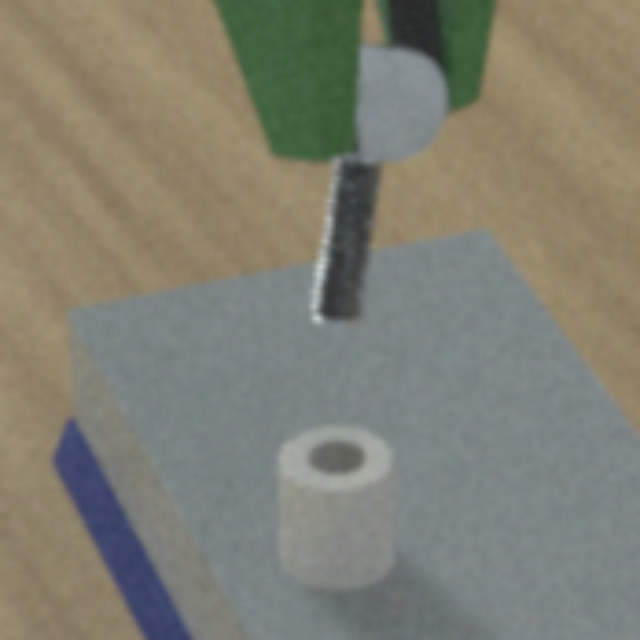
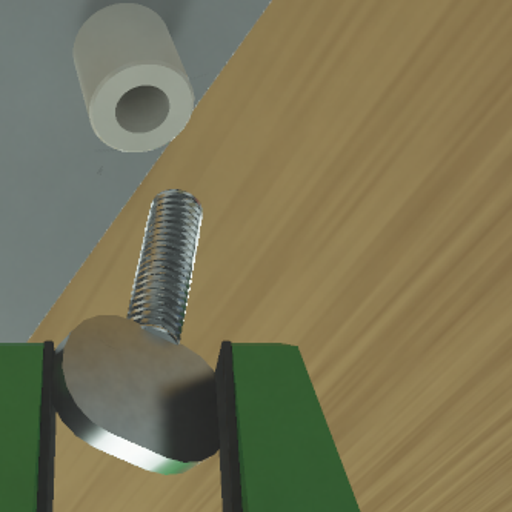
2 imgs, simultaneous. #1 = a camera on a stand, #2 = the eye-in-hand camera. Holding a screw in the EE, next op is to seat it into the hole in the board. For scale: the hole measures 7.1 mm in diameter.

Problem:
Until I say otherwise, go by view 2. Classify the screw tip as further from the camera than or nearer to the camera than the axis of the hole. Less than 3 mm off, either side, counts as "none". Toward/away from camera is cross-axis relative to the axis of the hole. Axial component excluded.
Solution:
none

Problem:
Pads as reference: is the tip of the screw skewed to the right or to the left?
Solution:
Right

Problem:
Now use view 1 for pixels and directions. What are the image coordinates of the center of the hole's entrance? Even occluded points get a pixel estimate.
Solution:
[337, 457]

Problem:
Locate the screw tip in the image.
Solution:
[335, 319]

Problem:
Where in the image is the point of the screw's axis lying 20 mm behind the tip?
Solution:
[360, 150]

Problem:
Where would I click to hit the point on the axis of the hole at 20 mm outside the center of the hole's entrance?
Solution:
[335, 316]

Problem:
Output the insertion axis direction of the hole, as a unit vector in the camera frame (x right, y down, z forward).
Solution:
[-0.03, 0.75, 0.66]

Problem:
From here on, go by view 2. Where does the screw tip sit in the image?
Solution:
[177, 207]

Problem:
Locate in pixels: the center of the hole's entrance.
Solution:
[142, 109]

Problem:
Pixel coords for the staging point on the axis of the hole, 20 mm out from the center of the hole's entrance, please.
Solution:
[176, 209]

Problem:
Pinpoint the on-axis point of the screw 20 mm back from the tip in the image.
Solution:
[149, 347]

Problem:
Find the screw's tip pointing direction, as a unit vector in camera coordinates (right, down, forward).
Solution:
[0.18, -0.78, 0.59]

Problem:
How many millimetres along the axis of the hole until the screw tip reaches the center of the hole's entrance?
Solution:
19.7 mm

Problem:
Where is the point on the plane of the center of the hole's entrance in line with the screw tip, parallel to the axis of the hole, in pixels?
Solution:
[143, 108]

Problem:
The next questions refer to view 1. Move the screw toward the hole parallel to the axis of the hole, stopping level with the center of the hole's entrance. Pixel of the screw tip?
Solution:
[337, 458]

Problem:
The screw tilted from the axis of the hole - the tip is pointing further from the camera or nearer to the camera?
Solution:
Nearer

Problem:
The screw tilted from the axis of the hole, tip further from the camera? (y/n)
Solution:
No
